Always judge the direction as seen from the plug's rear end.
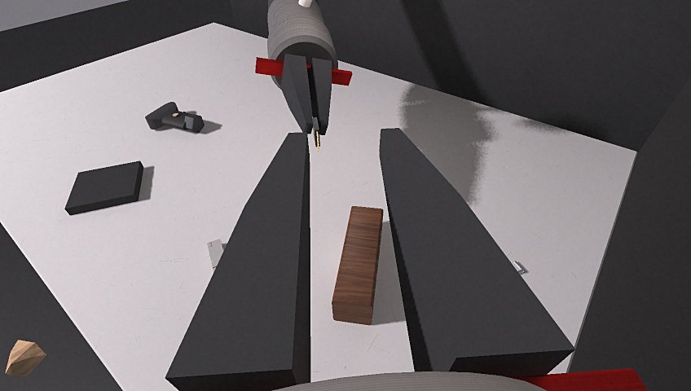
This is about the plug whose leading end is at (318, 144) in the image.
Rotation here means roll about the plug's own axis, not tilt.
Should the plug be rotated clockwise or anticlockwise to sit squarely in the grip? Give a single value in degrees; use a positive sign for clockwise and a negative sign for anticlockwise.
-15
